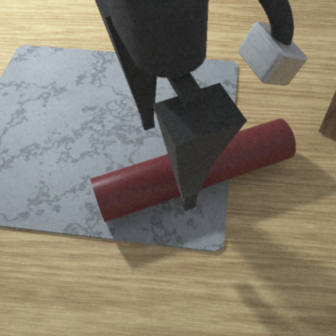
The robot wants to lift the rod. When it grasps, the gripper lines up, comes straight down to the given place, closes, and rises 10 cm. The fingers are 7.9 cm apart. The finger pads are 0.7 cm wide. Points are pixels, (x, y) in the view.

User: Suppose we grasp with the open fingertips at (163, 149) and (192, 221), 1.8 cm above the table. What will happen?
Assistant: It's held firmly, and lifts cleanly.
